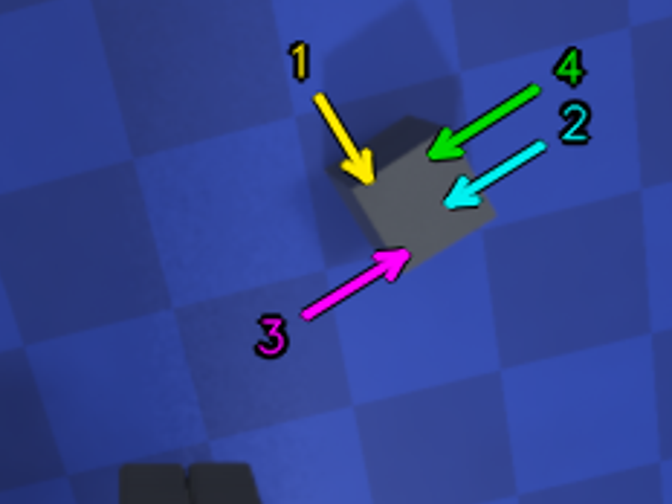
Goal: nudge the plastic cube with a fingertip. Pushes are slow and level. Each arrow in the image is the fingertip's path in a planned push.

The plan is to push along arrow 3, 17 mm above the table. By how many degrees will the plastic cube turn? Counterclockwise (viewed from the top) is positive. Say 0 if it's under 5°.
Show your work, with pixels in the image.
The push goes from [306, 315] to [403, 254].
In the image, it goes mostly right.
The center of mass is at [405, 191]. Projected to the push's height, it's at [415, 197].
The push's line passes below the center of mass.
Pushing right, below the center of mass, turns it counterclockwise.
Answer: 36
